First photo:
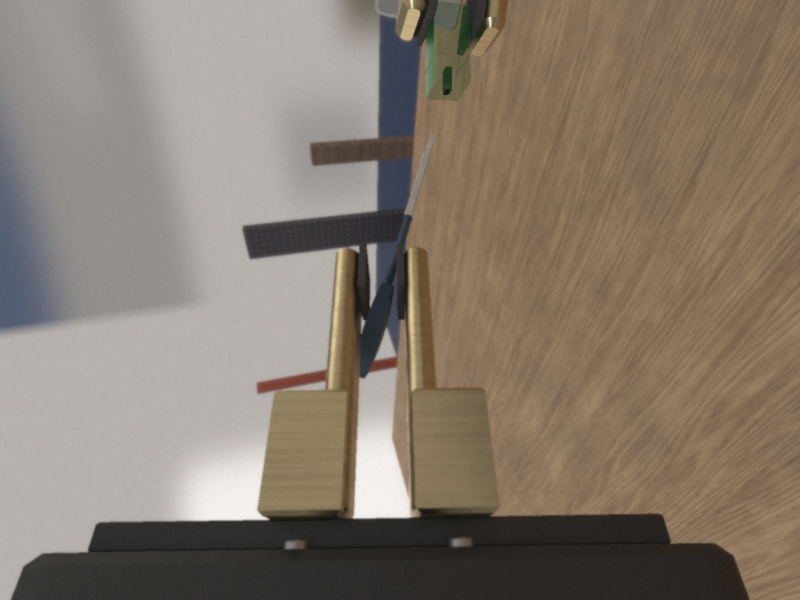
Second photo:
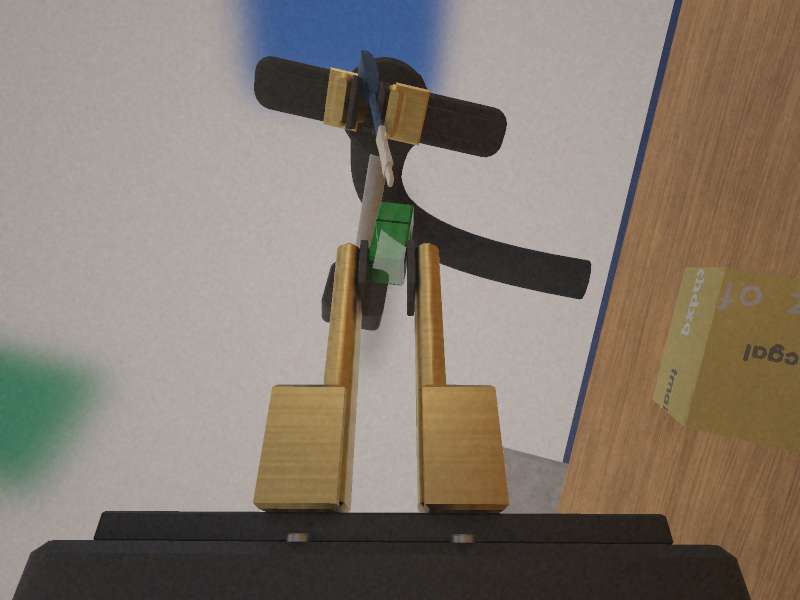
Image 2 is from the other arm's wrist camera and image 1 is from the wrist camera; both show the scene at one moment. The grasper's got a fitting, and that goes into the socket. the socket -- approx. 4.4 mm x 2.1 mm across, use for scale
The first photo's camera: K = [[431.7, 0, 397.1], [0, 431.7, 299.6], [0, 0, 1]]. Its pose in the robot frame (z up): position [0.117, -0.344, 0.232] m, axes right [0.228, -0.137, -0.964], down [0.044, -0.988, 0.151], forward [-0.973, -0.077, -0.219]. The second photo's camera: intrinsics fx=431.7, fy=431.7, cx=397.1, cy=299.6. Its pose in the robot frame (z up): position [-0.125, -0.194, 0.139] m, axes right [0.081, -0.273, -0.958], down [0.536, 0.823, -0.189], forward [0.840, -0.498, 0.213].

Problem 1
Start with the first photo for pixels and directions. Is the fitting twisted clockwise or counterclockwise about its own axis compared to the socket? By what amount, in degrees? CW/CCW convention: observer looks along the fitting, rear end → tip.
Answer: Can't tell exactly from this view: probably between 5.0° clockwise and 25.0° counterclockwise. A closer look or another angle would help.
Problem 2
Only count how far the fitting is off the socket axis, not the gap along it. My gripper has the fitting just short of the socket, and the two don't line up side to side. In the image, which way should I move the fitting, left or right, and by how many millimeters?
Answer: Right, 5 mm
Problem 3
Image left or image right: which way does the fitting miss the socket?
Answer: Image left
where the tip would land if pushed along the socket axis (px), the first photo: [432, 94]
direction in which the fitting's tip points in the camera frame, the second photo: [0.16, 0.84, -0.52]
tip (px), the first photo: [433, 136]
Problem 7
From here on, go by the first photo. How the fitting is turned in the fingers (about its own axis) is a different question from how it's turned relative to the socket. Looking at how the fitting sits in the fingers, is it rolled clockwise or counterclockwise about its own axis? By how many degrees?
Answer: Can't tell exactly from this view: somewhere between 20.0° clockwise and 11.0° counterclockwise. I'd look again from closer, or from another side.
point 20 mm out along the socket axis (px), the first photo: [447, 155]
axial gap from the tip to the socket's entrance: 13 mm
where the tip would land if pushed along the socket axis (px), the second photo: [384, 210]
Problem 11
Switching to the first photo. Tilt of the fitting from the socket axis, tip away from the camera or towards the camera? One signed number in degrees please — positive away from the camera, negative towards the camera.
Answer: +4.2
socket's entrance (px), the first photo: [447, 92]
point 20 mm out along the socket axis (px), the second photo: [405, 176]
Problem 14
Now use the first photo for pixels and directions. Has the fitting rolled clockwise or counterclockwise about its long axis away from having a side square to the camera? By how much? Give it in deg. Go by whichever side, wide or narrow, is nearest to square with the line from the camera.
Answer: Unclear from this view: probably between 23.0° clockwise and 17.0° counterclockwise. A closer look or another angle would help.
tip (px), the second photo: [391, 183]
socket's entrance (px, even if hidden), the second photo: [397, 216]
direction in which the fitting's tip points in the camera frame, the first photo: [0.29, -0.96, -0.01]
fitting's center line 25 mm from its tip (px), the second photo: [381, 137]
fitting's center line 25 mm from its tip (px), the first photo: [410, 210]
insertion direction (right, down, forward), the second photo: [-0.15, 0.84, -0.52]
